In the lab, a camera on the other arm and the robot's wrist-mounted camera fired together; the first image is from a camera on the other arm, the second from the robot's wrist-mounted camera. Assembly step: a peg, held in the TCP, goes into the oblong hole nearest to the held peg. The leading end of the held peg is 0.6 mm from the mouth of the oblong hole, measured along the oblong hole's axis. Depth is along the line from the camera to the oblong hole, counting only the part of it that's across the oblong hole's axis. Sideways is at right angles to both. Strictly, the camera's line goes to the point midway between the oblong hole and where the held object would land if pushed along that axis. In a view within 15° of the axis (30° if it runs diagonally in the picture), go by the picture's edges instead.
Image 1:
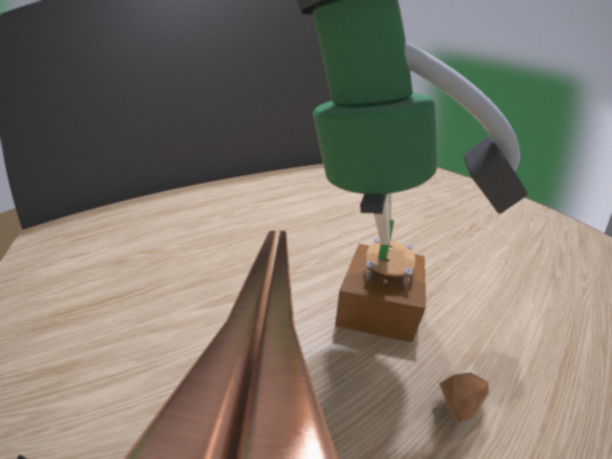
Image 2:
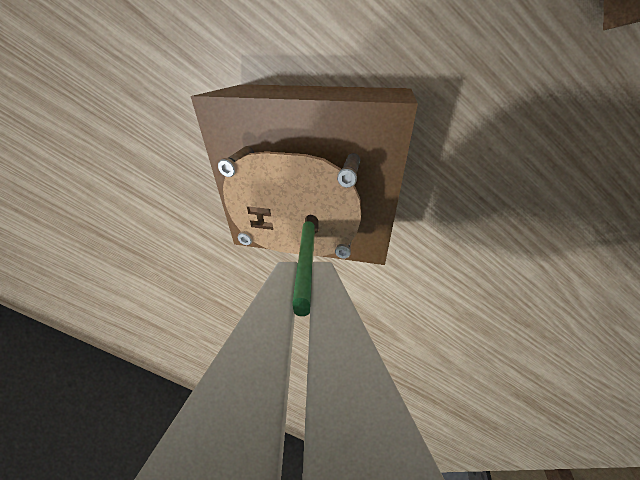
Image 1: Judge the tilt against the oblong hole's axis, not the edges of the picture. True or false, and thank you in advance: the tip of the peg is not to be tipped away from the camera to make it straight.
True
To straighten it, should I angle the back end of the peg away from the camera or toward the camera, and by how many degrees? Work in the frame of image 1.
Away from the camera, 12.0 degrees
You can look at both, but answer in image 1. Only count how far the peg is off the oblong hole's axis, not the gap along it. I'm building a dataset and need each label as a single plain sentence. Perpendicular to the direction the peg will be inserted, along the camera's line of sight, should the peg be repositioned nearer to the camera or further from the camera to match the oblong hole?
It should be repositioned nearer to the camera.
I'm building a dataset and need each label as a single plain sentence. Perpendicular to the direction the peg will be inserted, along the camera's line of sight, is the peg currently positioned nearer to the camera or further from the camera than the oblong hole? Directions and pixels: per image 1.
It is positioned further from the camera.
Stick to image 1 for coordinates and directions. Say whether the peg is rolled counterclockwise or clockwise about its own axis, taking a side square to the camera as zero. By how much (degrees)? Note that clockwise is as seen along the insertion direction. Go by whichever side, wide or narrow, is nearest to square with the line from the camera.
Hard to tell from this view: somewhere between 8.0 degrees clockwise and 40.0 degrees counterclockwise. I'd look again from closer, or from another side.
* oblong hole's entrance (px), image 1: (384, 259)
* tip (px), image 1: (382, 257)
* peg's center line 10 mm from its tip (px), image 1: (384, 248)
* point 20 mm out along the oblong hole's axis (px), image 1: (388, 237)
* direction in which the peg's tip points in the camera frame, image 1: [0.04, 0.79, 0.61]
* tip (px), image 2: (308, 230)
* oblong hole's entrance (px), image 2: (311, 224)
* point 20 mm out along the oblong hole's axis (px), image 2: (296, 258)
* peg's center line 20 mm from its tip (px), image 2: (305, 264)
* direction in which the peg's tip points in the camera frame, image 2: [0.00, -0.62, 0.78]
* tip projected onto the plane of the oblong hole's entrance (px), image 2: (309, 229)
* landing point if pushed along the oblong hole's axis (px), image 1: (382, 258)
